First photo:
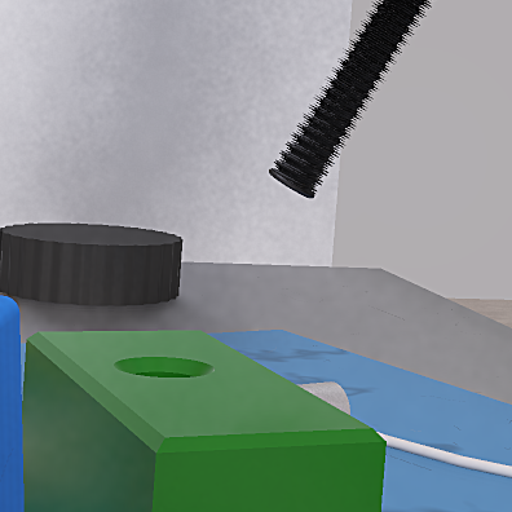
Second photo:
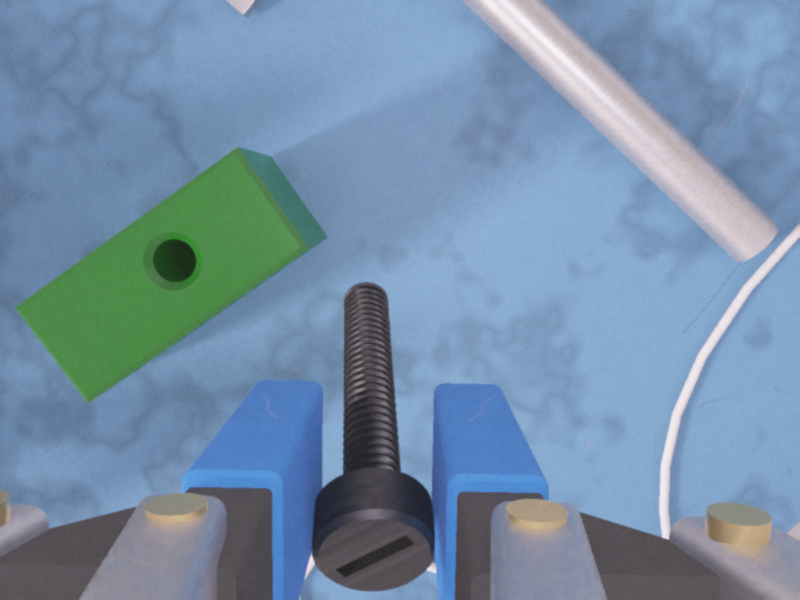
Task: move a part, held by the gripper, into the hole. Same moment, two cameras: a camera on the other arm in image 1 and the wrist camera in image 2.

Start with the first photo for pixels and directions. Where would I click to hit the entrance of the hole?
(164, 366)
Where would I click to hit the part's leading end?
(290, 185)
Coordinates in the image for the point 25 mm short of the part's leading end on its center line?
(380, 39)
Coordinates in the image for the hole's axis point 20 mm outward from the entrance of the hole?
(176, 199)
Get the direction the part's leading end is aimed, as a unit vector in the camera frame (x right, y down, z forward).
[-0.53, 0.85, 0.04]
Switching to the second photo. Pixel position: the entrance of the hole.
(172, 261)
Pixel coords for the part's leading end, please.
(366, 299)
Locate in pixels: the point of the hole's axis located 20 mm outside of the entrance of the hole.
(139, 270)
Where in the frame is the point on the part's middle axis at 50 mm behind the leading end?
(373, 524)
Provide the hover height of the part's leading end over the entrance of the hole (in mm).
20 mm
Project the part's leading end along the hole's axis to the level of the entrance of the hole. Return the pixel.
(370, 286)
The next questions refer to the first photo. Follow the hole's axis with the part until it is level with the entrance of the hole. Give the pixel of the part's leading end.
(280, 320)
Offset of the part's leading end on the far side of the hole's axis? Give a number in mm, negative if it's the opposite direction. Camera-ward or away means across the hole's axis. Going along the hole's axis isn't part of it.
+37
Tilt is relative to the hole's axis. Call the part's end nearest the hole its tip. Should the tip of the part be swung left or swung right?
It should be swung right.
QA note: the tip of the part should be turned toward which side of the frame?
Right
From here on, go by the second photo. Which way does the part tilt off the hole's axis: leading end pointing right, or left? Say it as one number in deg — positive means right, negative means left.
-3.5
